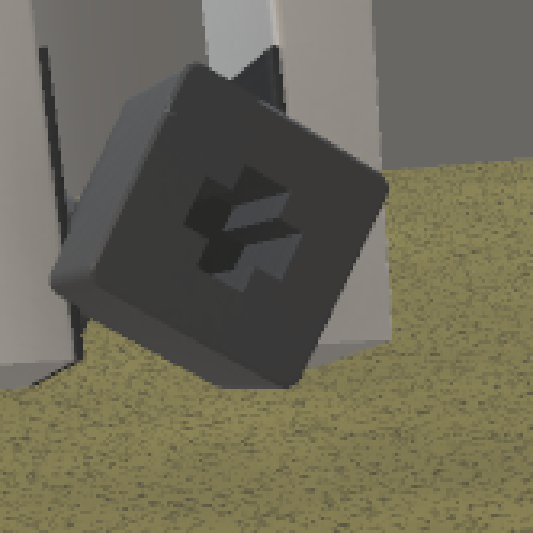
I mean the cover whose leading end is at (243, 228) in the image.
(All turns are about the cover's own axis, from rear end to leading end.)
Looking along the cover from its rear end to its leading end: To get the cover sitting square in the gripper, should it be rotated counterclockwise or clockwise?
Clockwise
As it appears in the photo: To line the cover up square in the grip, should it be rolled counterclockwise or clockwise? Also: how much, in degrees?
31 degrees counterclockwise
